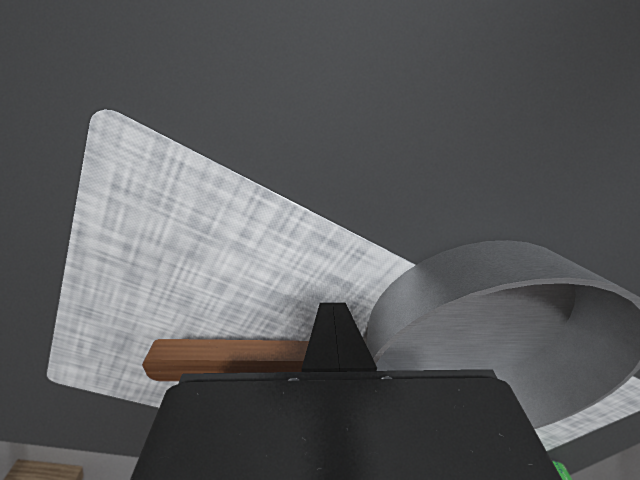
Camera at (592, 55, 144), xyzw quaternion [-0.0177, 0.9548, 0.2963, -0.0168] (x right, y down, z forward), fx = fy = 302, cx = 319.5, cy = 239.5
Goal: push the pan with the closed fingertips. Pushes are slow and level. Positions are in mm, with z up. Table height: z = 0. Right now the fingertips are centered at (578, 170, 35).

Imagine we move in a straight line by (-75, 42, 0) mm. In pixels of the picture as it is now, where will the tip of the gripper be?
(451, 355)

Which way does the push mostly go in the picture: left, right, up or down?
right

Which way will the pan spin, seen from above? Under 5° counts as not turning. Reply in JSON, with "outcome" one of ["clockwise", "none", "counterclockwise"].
{"outcome": "none"}
